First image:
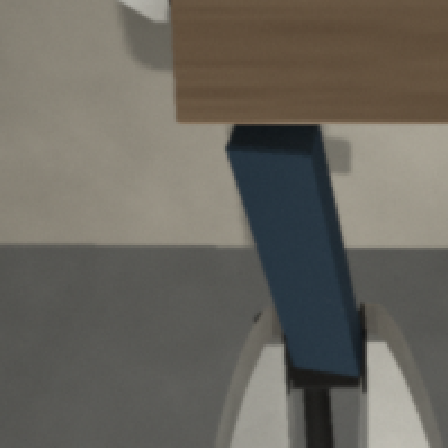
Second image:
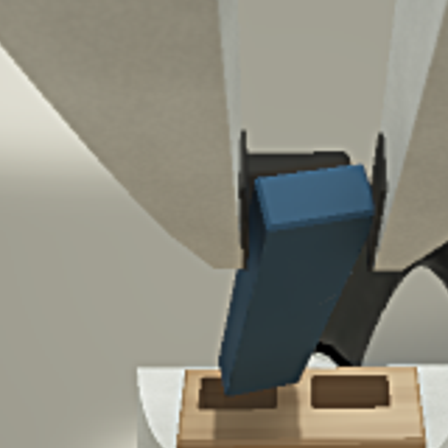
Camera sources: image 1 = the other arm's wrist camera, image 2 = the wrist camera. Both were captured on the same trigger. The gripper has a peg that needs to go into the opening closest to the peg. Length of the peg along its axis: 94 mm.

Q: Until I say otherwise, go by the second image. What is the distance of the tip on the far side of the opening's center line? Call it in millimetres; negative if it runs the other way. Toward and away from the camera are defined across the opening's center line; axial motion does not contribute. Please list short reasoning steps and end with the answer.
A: The second image: tip at (258, 372), opening at (238, 392)
The first image: tip at (271, 133), opening at (248, 109)
Let g be the gap along the axis, d the offset away from the second image's camera, and s the offset to the right in the second image
s ≈ 5.7 mm
In the second image it looks 4.7 mm out along the axis: 0.63 g + 0.77 d - 0.01 s = 4.7
In the first image it looks 5.3 mm out along the axis: 0.92 g + 0.38 d + 0.07 s = 5.3
Solving: g = 4.2 mm, d = 2.7 mm
So: 2.7
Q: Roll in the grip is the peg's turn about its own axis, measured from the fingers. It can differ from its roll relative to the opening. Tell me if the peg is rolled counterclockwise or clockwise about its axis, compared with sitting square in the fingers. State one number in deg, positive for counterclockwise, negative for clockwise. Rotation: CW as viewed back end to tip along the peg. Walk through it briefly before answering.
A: Across its tip, its midline runs from (223, 378) to (292, 365)
Square in the fingers, that would run from (223, 370) to (293, 373)
So it's rolled about 14° counterclockwise
So: 14
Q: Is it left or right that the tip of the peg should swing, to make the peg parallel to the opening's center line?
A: right
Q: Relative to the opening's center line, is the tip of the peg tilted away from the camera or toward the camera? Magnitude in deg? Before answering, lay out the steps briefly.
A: Tip at (258, 372)
50 mm back along its center line: (283, 296)
If it were straight, that would be at (248, 224)
The difference has a component of 60.8 px toward the camera
At about 3.15 px/mm, that's 60.8 / 3.15 = 19.3 mm
Its back end leans asin(19.3 / 50) = 23° that way, so its tip points away from the camera
So: away, 23°
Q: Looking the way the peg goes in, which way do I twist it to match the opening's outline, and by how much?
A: Clockwise, 15°
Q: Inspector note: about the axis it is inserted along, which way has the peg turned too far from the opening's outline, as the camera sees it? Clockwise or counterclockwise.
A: counterclockwise
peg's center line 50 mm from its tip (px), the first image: (306, 266)
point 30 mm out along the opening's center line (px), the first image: (250, 230)
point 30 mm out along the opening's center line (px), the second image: (230, 311)
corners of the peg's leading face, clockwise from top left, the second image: (220, 362), (288, 349), (296, 381), (227, 395)
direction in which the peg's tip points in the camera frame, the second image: [-0.14, 0.47, 0.87]
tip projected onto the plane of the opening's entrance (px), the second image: (259, 382)
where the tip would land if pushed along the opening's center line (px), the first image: (271, 115)
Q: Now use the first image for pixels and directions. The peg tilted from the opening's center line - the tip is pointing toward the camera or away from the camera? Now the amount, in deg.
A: toward, 22°
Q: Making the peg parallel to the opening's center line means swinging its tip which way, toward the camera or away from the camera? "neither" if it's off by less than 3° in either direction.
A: away
